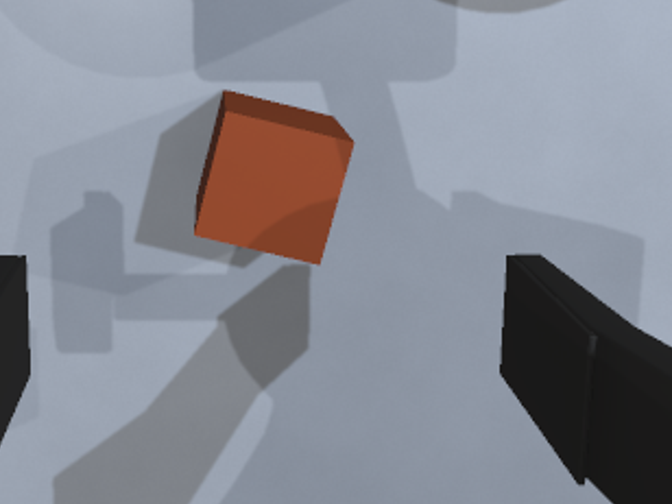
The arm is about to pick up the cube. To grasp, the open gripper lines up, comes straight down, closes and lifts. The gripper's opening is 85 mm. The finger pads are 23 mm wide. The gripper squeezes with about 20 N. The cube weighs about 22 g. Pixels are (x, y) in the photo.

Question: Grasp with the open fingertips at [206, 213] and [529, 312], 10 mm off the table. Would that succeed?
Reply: No.
